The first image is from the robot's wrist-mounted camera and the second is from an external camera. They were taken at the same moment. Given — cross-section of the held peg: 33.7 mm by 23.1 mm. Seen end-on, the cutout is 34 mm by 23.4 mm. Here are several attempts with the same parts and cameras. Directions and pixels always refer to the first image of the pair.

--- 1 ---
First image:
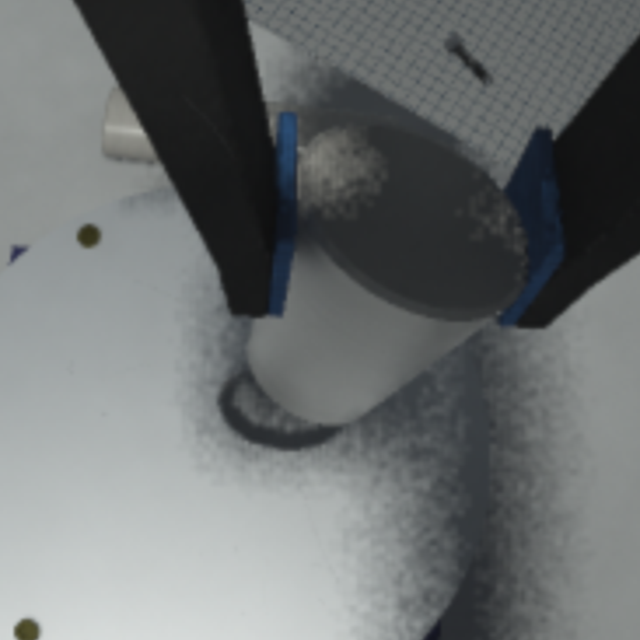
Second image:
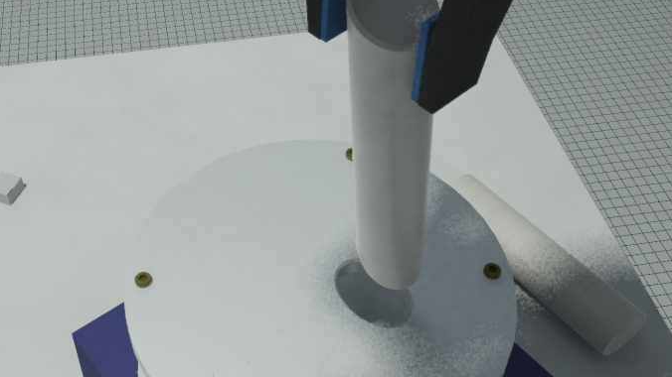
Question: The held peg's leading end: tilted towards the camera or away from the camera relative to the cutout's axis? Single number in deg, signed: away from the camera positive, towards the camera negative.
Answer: 8
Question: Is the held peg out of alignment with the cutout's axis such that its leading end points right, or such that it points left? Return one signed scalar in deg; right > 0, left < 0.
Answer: -3
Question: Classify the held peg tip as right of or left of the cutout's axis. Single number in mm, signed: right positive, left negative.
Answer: 4
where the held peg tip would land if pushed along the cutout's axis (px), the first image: (300, 404)
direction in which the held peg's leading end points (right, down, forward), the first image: [0.03, 0.23, 0.97]

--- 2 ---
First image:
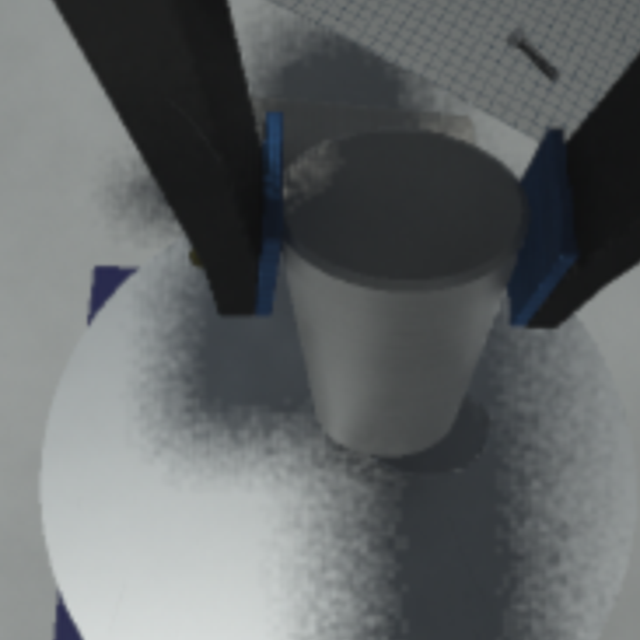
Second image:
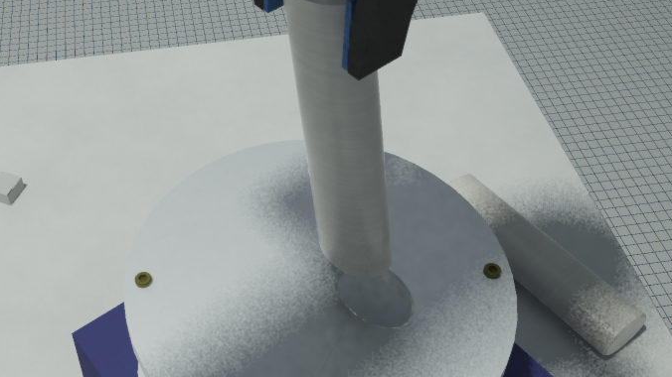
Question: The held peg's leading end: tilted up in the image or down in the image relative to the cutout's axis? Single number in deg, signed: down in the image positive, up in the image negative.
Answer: -3
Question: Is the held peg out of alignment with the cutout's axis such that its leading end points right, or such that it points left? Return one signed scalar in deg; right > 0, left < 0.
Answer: 8
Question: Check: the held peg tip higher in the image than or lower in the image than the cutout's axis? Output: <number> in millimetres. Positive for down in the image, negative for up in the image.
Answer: -1
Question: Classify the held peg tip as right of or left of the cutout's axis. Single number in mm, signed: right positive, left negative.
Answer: -12
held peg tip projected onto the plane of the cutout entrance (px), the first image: (376, 424)
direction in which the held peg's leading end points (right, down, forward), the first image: [0.18, 0.32, 0.93]
